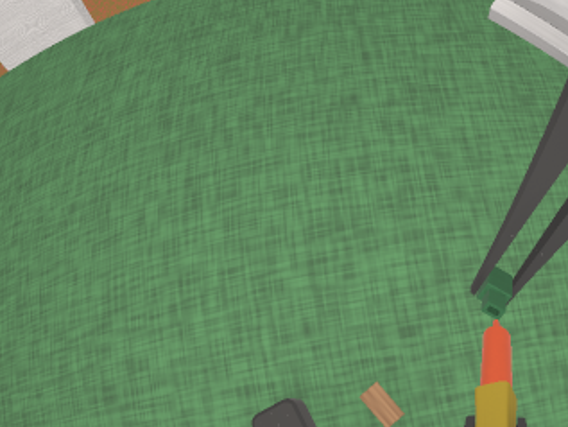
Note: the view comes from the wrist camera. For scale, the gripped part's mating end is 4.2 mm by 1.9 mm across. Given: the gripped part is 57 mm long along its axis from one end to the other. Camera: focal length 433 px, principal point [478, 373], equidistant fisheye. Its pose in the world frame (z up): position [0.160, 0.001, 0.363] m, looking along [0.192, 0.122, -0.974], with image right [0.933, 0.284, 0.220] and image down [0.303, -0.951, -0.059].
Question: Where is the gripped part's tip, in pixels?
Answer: [497, 324]
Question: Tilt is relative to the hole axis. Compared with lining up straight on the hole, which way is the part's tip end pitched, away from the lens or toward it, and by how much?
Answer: Toward the lens, 2°
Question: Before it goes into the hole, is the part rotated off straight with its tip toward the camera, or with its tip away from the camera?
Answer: It's rotated with its tip toward the camera.
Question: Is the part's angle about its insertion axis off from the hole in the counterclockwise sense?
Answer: No.
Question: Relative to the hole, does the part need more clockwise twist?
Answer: No.
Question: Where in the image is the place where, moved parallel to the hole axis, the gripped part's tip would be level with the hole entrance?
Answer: [497, 313]
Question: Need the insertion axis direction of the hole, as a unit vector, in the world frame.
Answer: [0.00, 0.75, -0.66]
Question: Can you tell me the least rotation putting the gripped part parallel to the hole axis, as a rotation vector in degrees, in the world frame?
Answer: [-1, -1, -2]
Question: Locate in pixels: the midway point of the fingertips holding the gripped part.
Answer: [496, 420]
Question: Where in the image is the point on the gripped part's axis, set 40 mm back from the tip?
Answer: [495, 417]
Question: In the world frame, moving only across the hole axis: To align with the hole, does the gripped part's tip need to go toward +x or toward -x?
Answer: -x
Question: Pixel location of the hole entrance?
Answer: [493, 311]
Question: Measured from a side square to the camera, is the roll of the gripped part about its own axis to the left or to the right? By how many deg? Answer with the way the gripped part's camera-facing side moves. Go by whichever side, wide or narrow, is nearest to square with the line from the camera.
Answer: Can't tell exactly from this view: probably between 47° left and 6° left. I'd look again from closer, or from another side.
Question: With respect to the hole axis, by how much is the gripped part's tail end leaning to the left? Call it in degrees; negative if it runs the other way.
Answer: -2
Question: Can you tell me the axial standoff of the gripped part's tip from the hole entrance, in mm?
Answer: 6.3 mm
